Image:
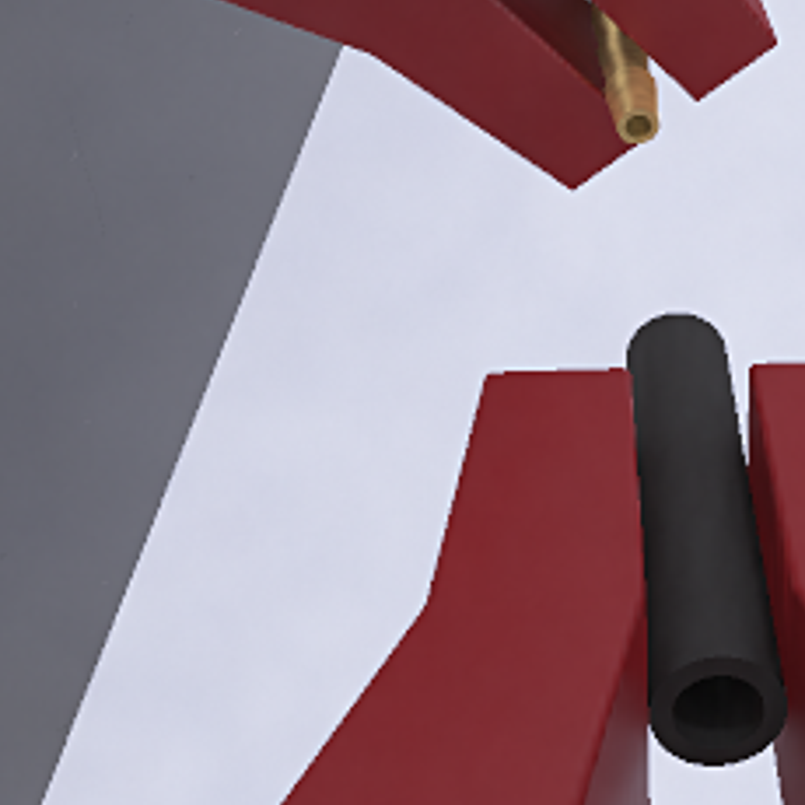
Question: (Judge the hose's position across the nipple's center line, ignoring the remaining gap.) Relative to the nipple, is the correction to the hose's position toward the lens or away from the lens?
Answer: Toward the lens
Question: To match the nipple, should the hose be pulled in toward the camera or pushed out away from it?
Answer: Pulled in
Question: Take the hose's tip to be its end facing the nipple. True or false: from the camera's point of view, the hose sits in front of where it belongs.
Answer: False
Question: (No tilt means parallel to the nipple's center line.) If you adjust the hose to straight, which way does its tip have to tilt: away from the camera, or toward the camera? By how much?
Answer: Toward the camera, 15 degrees
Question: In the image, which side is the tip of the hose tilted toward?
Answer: Right
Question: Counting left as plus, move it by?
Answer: -0.7 mm
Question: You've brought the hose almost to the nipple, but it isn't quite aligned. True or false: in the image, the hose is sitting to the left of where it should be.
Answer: True
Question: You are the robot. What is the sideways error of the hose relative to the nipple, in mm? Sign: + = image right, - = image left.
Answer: -0.7 mm
